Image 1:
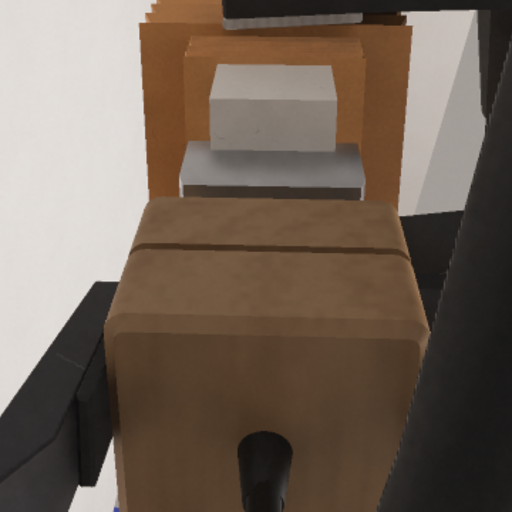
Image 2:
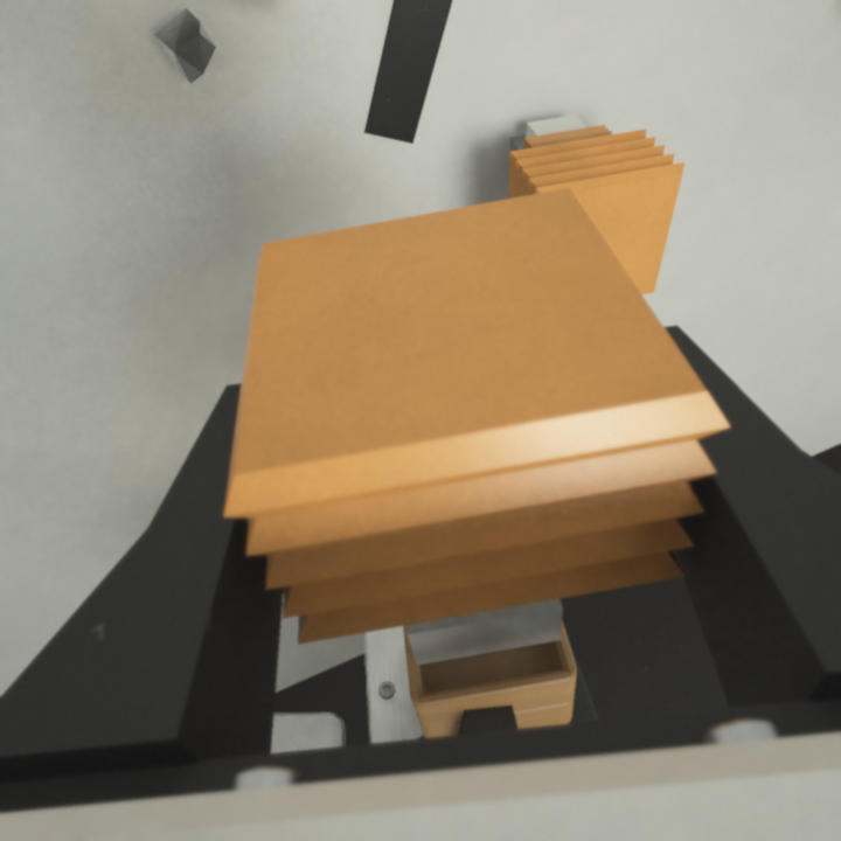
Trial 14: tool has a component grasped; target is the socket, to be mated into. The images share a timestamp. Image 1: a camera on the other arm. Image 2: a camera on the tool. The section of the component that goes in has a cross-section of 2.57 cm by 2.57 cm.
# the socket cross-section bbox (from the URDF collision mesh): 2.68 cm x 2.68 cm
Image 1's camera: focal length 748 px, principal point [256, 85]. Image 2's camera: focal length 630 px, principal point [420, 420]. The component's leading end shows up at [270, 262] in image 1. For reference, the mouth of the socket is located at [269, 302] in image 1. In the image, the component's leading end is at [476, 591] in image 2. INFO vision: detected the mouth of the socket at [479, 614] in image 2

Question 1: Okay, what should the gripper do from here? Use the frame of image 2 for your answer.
It's lined up and straight, so push it straight in.
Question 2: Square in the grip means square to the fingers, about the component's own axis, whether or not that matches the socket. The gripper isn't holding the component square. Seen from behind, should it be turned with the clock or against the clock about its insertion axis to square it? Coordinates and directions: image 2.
It should be turned with the clock.
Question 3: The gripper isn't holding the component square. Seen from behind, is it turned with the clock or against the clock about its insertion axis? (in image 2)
It's turned against the clock.
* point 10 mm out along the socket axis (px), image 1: [270, 258]
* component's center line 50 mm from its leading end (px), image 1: [274, 120]
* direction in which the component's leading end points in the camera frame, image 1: [-0.03, 0.36, -0.93]
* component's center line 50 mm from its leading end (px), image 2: [451, 403]
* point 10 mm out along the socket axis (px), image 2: [476, 589]
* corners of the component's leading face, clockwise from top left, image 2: [407, 549], [523, 529], [556, 640], [421, 664]
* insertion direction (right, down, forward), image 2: [0.13, 0.70, 0.70]
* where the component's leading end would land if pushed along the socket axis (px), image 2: [479, 614]
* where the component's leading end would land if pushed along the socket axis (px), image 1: [269, 302]
